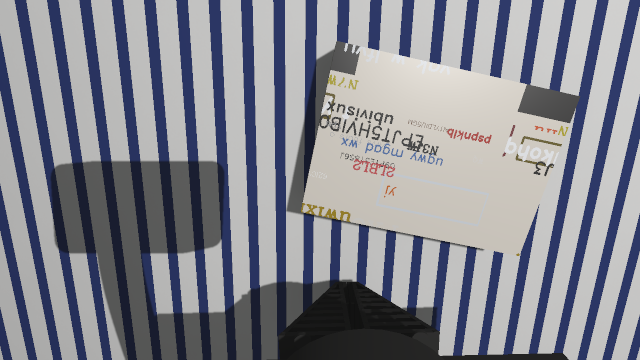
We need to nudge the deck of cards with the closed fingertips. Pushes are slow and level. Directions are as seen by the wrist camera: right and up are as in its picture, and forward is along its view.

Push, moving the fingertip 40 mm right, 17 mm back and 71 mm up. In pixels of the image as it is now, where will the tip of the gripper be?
[446, 141]

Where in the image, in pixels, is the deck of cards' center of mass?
[427, 152]

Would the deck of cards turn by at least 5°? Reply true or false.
true

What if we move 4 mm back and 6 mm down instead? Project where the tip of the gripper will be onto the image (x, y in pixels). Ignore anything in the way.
[347, 312]

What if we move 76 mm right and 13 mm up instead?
[509, 267]
